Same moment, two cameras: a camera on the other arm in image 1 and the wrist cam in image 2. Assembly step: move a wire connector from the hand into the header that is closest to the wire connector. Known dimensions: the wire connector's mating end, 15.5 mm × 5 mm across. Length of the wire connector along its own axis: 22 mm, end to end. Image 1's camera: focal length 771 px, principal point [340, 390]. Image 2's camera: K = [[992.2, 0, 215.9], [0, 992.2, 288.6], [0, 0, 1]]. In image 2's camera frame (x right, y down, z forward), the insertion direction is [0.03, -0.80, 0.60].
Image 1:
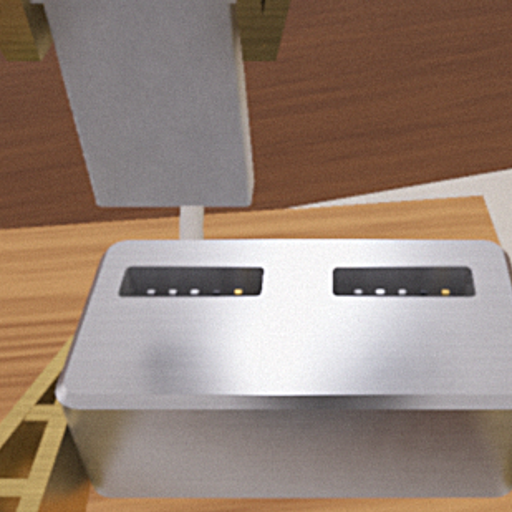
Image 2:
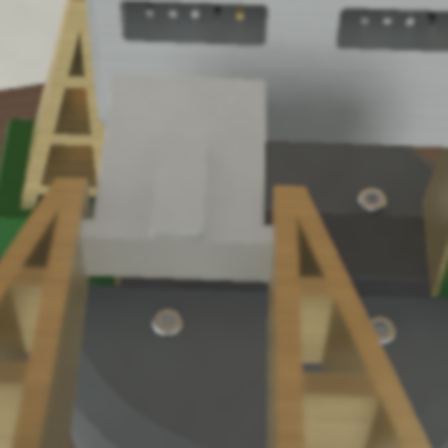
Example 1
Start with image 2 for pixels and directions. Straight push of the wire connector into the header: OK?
Yes. It's lined up and straight, so guide it straight in.
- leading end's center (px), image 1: [177, 194]
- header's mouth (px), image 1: [192, 281]
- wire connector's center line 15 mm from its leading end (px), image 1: [151, 47]
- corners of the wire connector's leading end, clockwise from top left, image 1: [107, 181], [254, 181], [250, 208], [96, 208]
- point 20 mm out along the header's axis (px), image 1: [163, 115]
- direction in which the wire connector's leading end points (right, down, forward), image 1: [0.00, 0.68, 0.73]
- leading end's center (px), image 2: [189, 94]
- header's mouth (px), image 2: [194, 23]
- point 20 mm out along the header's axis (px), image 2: [184, 154]
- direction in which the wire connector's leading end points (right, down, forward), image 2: [0.03, -0.80, 0.60]
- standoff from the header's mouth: 11 mm
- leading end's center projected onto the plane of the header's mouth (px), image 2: [194, 23]
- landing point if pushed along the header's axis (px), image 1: [192, 281]
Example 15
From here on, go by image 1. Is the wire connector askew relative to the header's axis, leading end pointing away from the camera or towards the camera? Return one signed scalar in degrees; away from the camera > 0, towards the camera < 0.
0
